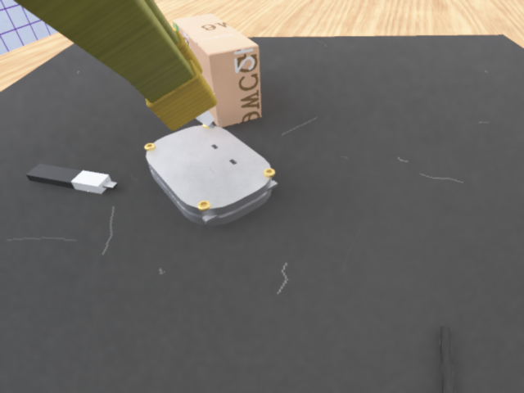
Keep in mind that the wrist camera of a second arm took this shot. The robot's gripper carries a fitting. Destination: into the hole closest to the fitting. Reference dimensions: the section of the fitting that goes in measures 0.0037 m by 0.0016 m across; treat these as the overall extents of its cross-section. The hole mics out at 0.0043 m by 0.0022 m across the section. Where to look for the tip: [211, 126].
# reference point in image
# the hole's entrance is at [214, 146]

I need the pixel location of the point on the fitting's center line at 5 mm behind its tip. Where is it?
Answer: [206, 120]
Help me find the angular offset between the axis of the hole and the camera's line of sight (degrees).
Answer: 57
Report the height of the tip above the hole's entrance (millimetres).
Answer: 12.1
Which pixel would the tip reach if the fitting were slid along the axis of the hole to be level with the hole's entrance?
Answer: [214, 148]
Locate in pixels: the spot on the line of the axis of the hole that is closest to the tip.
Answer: [211, 125]
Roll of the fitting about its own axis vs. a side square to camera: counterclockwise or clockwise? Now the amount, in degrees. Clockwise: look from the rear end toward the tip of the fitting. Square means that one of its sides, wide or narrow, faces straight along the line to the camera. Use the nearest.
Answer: Hard to tell from this view: somewhere between 0° and 57° counterclockwise. I'd look again from closer, or from another side.
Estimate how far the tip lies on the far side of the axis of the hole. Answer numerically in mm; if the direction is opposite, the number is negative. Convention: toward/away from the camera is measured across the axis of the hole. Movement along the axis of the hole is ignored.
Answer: -1.3
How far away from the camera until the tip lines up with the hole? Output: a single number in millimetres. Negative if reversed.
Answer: 1.3
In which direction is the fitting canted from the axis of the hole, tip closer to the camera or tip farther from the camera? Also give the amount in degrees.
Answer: 18° farther
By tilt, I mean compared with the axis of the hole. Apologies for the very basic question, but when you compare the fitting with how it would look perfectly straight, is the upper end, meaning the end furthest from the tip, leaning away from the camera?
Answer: No
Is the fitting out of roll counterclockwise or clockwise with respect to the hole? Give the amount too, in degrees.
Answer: Unclear from this view: probably between 41° clockwise and 16° counterclockwise. I'd look again from closer, or from another side.
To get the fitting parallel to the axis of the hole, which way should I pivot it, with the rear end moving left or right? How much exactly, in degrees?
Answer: 22° right
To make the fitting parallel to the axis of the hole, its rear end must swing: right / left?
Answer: Right
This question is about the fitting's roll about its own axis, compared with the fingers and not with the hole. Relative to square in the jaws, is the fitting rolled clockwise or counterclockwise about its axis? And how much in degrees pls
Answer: Unclear from this view: probably between 9° clockwise and 48° counterclockwise. I'd look again from closer, or from another side.
